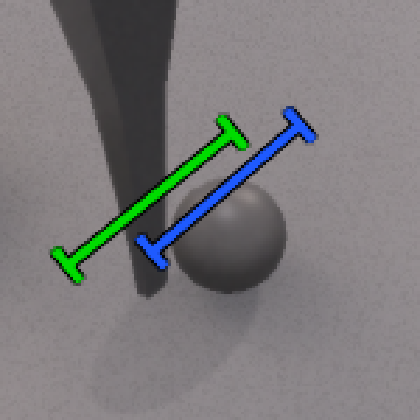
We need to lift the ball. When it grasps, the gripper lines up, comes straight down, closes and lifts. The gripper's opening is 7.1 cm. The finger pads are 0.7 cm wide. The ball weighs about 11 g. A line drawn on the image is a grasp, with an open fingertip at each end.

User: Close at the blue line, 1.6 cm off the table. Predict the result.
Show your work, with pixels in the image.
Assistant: Open fingertips: (151, 252) and (299, 125)
Way in: clear.
The fingers overlap it by 1.3 cm from their tips.
They only catch its edge, so the first finger pushes it aside.
Answer: A finger catches its edge, and pushes it aside.
